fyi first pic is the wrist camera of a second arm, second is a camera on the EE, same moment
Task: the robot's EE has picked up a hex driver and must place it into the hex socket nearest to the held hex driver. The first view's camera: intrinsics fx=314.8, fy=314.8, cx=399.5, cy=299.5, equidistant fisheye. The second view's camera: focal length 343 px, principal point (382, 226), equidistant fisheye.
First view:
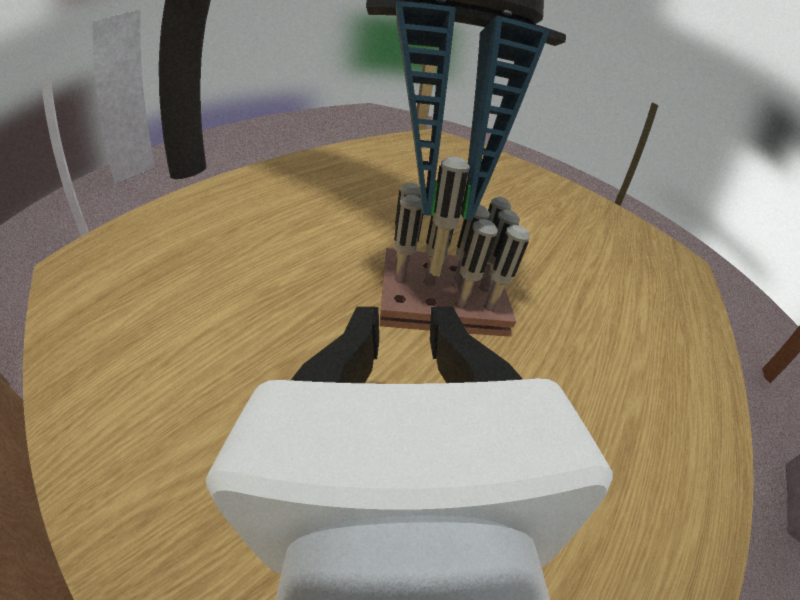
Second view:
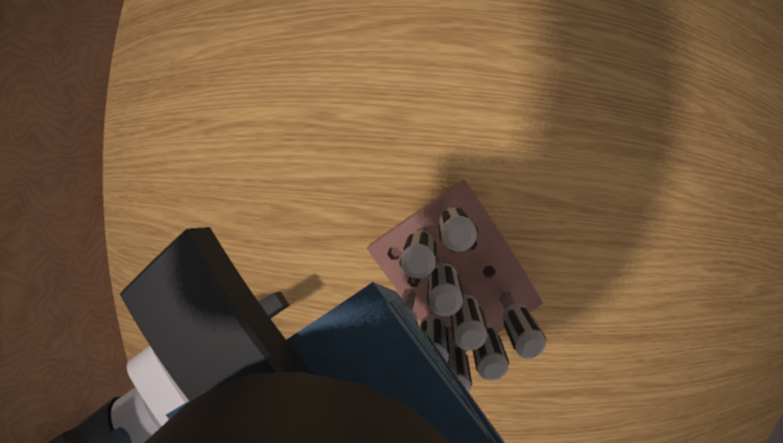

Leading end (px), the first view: (436, 273)
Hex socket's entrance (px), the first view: (431, 301)
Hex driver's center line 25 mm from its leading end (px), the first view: (441, 241)
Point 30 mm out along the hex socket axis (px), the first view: (439, 268)
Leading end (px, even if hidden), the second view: (408, 294)
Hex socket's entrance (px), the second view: (414, 281)
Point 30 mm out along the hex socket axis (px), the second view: (411, 297)
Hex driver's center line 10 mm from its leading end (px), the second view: (407, 300)
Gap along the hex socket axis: 26.8 mm
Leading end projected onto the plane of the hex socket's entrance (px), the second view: (411, 280)
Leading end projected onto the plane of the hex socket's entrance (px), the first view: (429, 302)
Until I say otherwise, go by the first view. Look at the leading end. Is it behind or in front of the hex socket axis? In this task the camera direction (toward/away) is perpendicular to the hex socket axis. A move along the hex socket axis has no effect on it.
In front
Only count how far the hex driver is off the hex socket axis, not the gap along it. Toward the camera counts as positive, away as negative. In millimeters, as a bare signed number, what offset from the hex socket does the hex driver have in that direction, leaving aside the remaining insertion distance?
1.3
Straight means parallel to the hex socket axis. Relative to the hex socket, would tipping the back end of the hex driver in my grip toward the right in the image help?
Yes
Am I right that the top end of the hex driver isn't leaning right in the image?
Yes
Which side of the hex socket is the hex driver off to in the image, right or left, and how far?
Left, 1.2 mm
